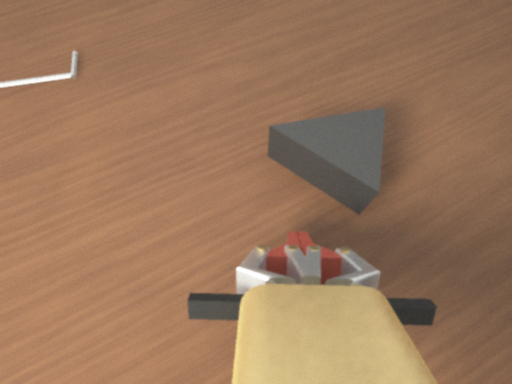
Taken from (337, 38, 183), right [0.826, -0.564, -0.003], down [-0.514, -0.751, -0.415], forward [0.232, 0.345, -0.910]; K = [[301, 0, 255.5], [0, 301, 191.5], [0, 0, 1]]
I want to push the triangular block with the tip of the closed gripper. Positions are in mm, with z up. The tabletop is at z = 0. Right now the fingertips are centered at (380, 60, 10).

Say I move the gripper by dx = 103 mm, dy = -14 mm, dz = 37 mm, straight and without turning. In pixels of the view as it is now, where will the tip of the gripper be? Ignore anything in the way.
(476, 145)

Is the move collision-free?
No.

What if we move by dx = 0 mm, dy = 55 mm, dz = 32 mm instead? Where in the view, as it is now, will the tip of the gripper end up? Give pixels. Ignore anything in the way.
(241, 152)

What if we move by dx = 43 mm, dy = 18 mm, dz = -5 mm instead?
(330, 190)

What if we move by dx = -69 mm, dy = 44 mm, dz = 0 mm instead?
(154, 253)

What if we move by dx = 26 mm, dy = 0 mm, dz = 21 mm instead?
(339, 212)

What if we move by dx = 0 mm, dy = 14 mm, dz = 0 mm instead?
(282, 230)
